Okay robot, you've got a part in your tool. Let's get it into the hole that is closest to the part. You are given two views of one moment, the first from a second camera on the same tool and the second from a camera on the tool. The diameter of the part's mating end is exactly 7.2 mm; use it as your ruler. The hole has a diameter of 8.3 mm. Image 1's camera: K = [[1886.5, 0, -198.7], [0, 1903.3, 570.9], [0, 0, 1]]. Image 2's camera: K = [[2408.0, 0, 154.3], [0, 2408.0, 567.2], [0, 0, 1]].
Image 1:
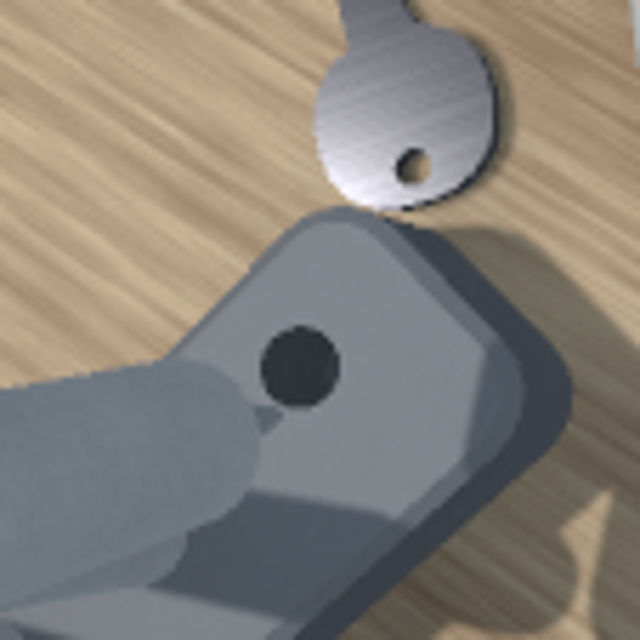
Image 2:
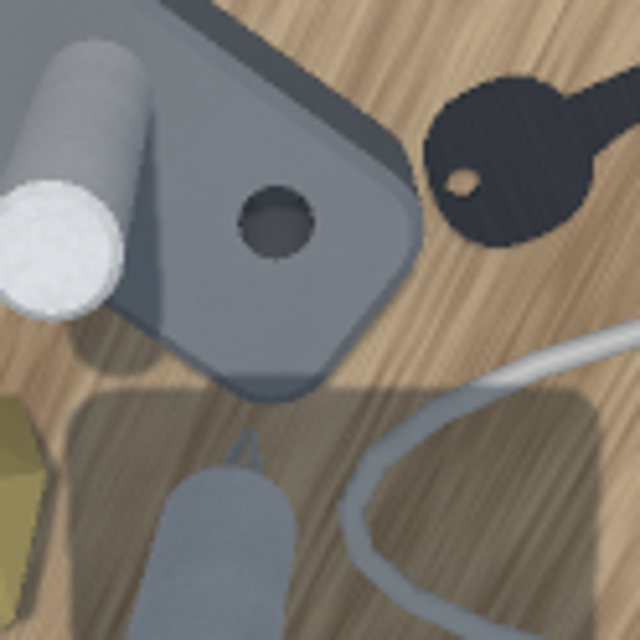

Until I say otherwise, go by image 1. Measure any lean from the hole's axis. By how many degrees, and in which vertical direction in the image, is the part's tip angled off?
5° up
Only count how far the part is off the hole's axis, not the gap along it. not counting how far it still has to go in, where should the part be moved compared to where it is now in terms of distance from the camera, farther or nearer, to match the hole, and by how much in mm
farther, 10.7 mm
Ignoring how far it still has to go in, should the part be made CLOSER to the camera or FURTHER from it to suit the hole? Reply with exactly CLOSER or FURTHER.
FURTHER
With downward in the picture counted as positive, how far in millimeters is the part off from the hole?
+4.4 mm
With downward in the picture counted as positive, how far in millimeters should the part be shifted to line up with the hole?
-4.4 mm
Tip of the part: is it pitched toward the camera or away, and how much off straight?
Away, 2°
